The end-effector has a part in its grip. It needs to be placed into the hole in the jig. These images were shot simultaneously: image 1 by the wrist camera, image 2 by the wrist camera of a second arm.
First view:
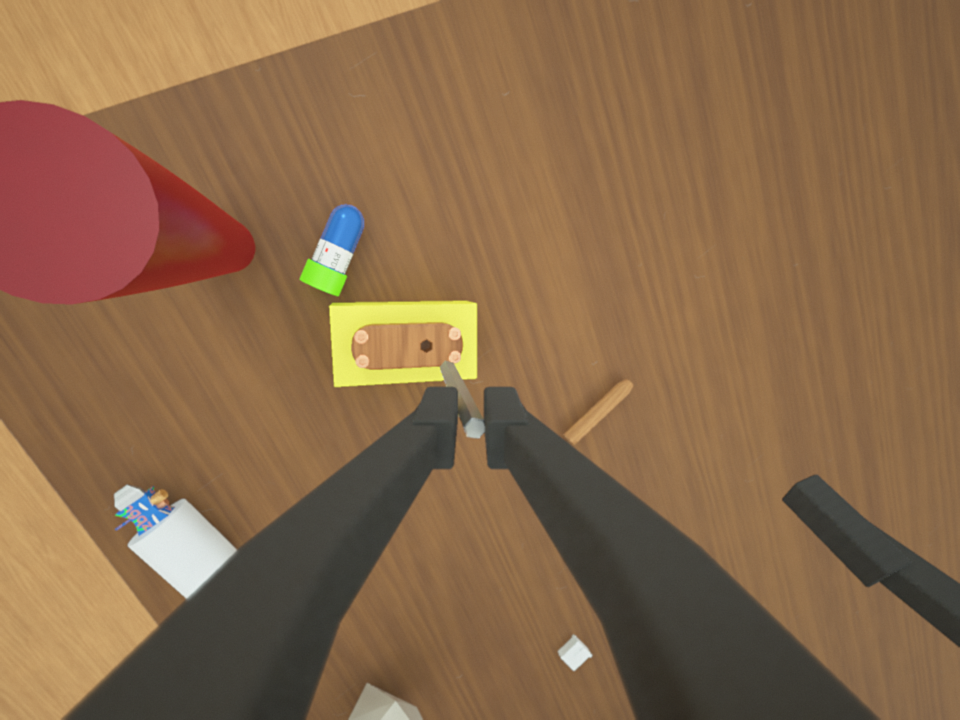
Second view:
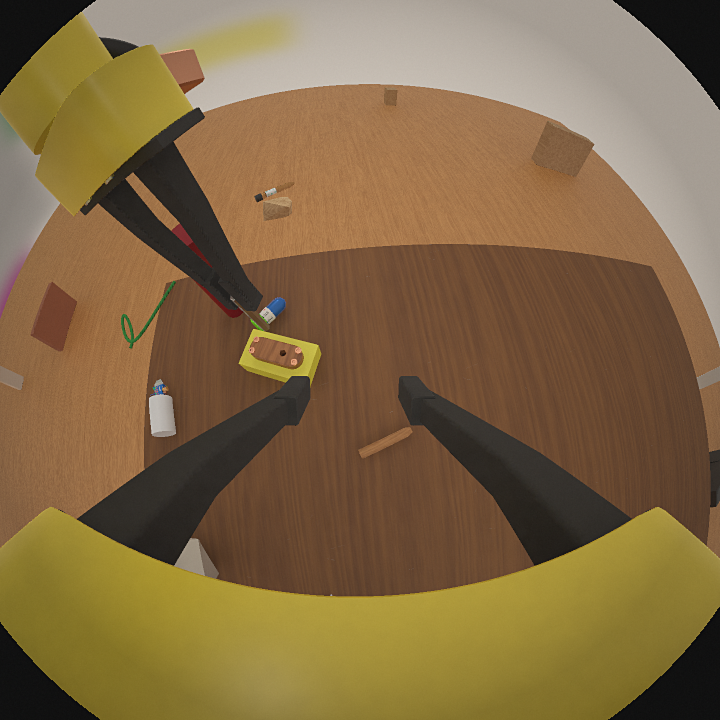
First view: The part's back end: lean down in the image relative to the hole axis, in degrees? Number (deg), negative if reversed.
+6
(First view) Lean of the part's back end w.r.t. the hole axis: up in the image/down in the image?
down
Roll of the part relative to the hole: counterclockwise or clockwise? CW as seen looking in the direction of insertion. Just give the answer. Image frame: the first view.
counterclockwise
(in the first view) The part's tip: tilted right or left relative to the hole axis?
right
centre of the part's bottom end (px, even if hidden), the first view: [447, 368]
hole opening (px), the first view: [426, 346]
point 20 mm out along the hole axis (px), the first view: [432, 352]
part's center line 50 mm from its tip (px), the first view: [470, 417]
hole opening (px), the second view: [282, 353]
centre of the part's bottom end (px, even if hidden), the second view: [266, 327]
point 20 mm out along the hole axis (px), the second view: [277, 345]
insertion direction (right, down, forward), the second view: [0.01, 0.35, 0.94]
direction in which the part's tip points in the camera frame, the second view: [0.09, 0.27, 0.96]
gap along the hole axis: 57.7 mm
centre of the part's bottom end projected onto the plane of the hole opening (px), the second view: [282, 353]
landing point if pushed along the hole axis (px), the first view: [426, 346]
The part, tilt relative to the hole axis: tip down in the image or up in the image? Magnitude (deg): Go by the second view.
up, 5 deg
